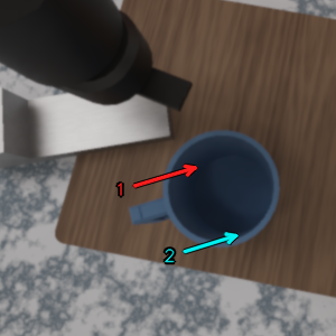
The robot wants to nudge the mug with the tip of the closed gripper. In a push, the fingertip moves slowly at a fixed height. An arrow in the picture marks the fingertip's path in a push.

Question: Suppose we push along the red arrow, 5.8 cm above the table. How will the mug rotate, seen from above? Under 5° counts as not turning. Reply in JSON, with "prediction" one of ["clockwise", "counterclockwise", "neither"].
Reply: {"prediction": "clockwise"}
